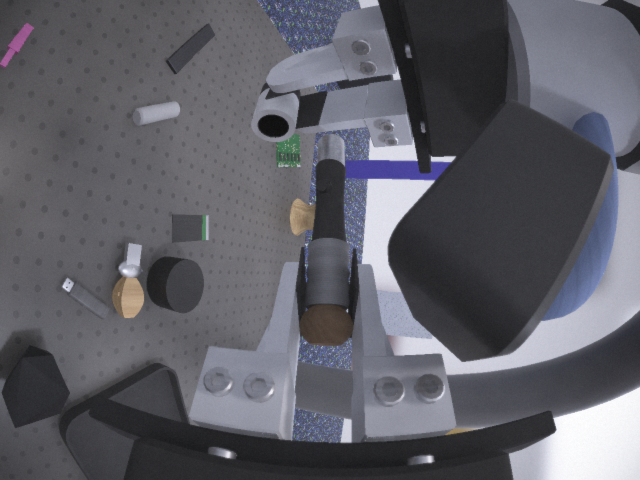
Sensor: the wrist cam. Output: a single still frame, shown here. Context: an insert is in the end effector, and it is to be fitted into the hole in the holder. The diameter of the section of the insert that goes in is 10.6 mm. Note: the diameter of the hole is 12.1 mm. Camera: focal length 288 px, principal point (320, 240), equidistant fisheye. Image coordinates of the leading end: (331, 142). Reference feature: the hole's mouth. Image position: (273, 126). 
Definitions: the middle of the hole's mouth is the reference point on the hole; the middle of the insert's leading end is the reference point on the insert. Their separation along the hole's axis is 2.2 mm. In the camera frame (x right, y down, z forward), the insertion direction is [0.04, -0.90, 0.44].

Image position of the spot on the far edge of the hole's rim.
(273, 137)
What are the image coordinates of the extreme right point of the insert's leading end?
(343, 144)
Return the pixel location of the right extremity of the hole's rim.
(288, 127)
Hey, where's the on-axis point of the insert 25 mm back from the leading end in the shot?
(330, 192)
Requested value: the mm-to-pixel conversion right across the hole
2.5
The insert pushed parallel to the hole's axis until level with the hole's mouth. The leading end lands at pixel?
(331, 139)
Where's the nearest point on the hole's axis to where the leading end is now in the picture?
(272, 130)
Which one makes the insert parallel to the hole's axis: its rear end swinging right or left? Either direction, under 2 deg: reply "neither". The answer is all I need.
neither
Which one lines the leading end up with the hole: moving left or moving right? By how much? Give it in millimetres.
23.9 mm left
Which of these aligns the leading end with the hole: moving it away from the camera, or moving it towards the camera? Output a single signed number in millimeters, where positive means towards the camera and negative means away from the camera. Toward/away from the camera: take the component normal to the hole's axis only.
3.8
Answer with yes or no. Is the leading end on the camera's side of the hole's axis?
no
